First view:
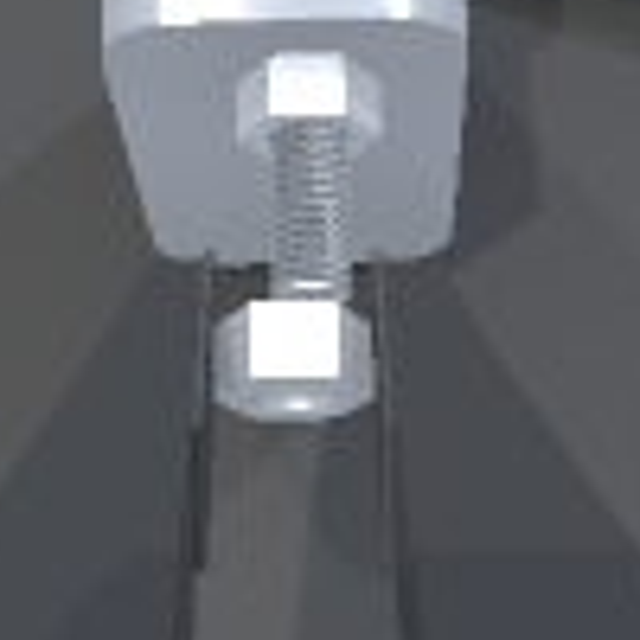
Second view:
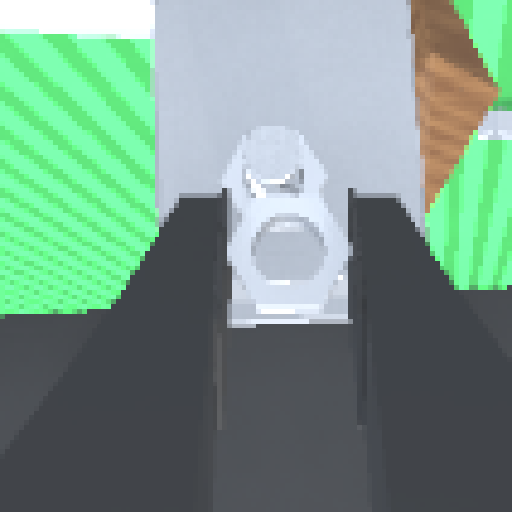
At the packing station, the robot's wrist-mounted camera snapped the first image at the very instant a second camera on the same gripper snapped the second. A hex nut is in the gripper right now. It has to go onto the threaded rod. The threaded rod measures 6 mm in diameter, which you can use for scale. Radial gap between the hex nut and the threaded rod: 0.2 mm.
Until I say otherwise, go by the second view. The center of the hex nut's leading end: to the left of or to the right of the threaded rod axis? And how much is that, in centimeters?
0.15 cm right
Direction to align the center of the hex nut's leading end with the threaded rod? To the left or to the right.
left
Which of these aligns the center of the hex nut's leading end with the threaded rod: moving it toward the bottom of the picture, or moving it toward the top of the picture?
up
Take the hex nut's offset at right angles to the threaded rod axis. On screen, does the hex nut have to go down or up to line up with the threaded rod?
Up
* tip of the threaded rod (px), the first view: (311, 298)
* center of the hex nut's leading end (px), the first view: (292, 323)
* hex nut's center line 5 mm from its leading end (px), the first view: (293, 396)
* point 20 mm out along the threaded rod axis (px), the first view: (315, 576)
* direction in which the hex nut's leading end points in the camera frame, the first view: [0.00, -0.88, 0.47]
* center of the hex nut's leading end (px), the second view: (288, 258)
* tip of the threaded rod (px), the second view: (272, 152)
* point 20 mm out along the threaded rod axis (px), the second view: (269, 102)
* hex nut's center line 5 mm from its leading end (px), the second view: (288, 250)
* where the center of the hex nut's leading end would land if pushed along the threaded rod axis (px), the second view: (288, 266)
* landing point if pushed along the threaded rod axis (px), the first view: (291, 246)
